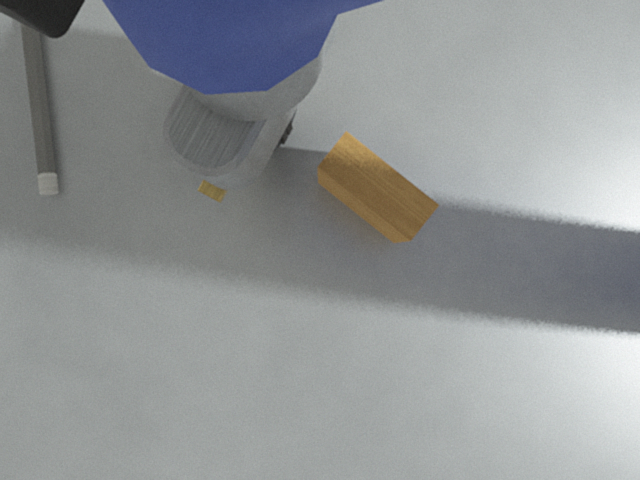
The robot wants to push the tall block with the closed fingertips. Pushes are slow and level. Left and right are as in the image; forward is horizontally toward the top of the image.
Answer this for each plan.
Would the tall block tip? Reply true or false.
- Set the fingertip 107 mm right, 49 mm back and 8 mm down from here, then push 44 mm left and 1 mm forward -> false
